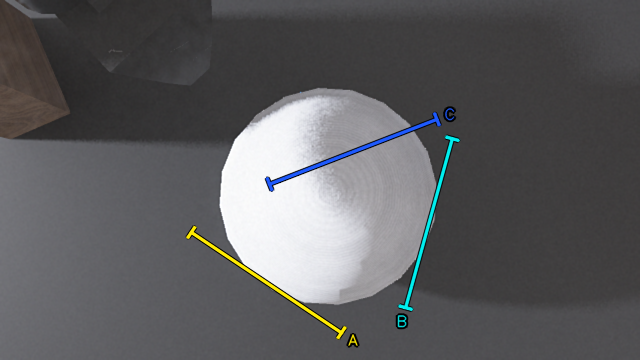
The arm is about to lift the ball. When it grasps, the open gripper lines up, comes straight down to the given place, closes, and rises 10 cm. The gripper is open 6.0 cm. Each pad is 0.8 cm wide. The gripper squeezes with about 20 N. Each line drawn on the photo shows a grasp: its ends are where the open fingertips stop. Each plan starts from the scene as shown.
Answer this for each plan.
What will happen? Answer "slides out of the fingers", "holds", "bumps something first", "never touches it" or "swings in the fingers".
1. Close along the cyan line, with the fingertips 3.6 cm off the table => slides out of the fingers
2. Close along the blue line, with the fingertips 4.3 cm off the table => bumps something first
